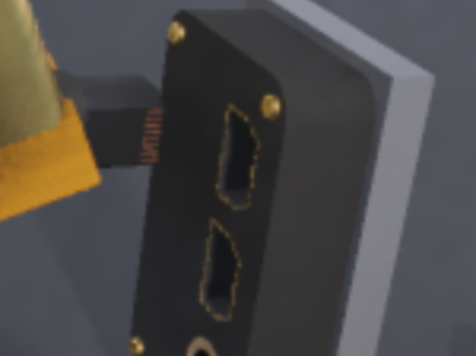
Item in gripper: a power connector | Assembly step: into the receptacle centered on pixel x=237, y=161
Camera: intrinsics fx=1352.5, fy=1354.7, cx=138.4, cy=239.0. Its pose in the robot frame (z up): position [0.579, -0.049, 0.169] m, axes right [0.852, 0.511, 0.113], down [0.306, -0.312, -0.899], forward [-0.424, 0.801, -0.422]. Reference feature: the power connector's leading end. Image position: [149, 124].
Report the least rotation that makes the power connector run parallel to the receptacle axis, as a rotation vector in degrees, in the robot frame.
[0, 0, -3]

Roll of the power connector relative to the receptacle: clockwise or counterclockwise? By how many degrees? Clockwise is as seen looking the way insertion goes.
0°

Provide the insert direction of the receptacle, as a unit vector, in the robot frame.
[0.60, 0.80, 0.00]

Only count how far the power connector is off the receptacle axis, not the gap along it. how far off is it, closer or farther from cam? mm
farther, 21.4 mm

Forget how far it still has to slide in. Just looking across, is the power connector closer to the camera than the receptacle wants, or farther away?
farther away

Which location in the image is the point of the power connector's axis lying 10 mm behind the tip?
[104, 126]

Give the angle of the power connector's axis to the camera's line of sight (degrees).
64°

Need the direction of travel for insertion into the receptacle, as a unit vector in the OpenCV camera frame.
[0.92, -0.06, 0.38]

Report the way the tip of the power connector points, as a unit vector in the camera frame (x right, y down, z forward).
[0.90, -0.08, 0.42]

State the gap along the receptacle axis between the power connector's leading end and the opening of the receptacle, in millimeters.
9.2 mm

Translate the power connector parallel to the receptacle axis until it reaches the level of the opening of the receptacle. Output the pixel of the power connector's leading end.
[189, 122]

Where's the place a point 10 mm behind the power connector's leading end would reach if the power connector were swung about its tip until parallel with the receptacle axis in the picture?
[103, 125]
